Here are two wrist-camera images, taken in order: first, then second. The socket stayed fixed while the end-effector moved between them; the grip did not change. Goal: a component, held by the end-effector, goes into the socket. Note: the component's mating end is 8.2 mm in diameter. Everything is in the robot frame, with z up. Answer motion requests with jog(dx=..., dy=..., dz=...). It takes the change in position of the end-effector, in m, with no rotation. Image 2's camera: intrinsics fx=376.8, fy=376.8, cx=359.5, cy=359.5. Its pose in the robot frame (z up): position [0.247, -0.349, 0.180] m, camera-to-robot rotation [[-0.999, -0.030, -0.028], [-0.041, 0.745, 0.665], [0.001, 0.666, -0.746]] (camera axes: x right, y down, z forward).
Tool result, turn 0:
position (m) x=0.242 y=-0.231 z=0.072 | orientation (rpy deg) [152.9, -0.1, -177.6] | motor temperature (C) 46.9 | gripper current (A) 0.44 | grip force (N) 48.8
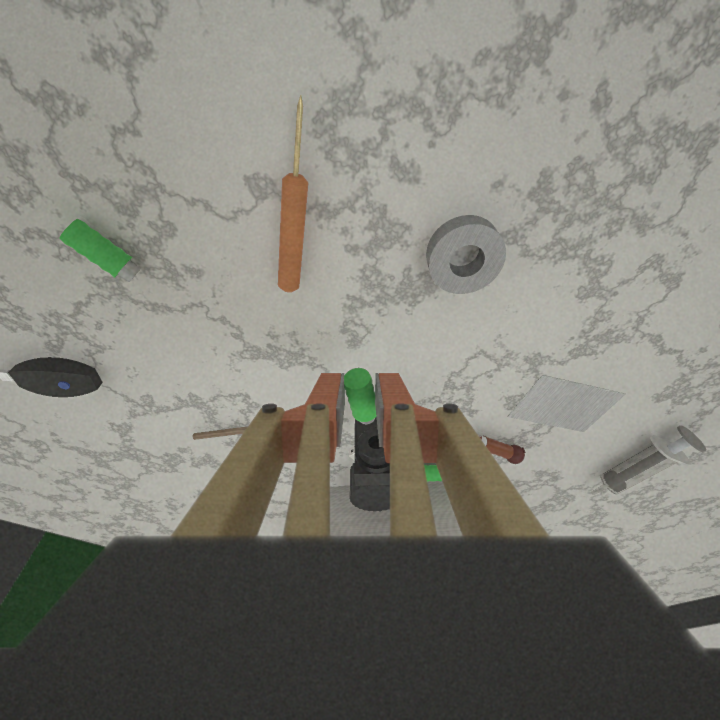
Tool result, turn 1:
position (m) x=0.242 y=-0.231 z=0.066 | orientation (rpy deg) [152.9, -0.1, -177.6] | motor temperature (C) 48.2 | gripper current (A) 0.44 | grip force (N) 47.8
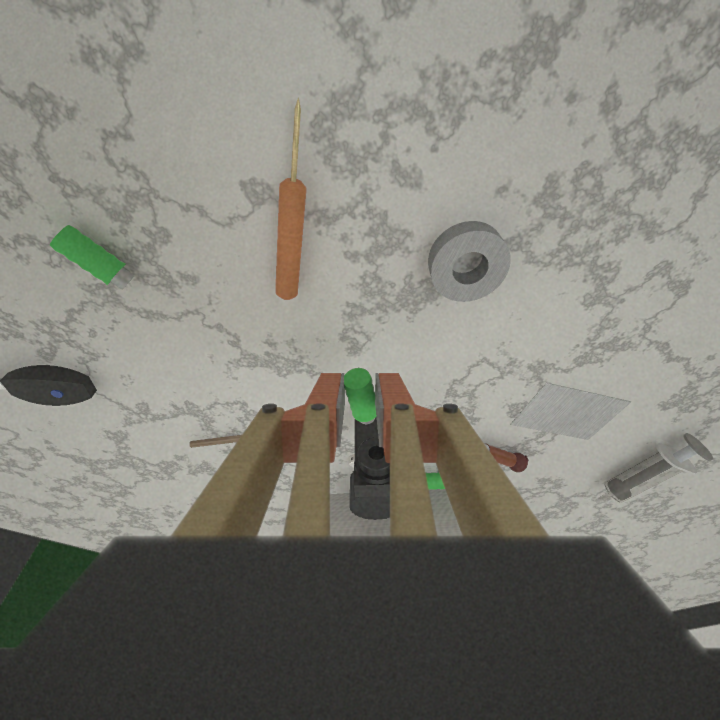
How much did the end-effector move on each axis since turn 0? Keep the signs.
x=0.000 y=0.000 z=-0.006

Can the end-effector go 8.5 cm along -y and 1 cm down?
jog(dx=0.000, dy=-0.085, dz=-0.010)

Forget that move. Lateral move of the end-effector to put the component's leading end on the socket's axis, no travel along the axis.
jog(dx=-0.004, dy=0.000, dz=0.000)
